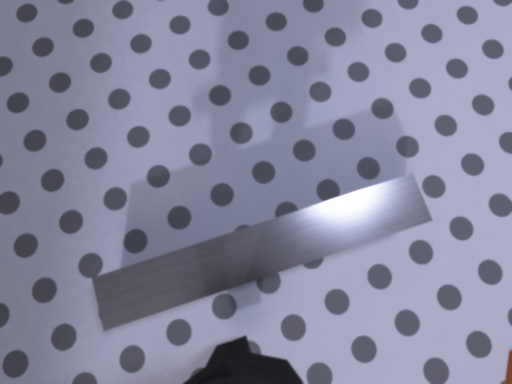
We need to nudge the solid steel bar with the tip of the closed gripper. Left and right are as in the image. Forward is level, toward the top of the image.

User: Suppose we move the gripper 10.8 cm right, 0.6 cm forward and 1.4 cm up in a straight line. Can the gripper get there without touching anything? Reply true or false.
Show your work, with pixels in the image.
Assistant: Path of the gripper's tip: (235, 356) to (451, 353)
Height above the table: 1.8 cm to 3.1 cm
Nothing is in the way.
Answer: true
